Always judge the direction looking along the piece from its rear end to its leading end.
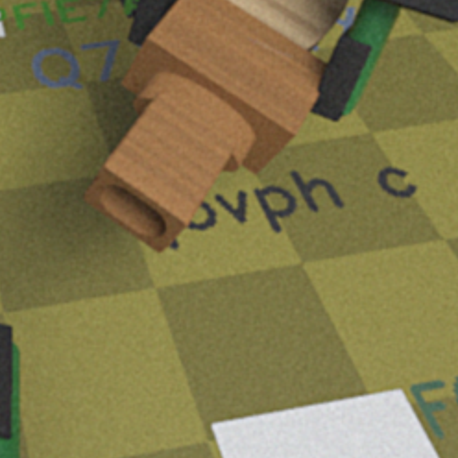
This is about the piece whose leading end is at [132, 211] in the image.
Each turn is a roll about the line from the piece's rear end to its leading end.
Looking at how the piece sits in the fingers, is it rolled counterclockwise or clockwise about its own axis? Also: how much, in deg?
18° counterclockwise
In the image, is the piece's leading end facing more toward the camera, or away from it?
Toward
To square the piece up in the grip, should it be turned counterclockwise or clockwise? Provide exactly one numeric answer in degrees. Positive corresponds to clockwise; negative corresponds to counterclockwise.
18
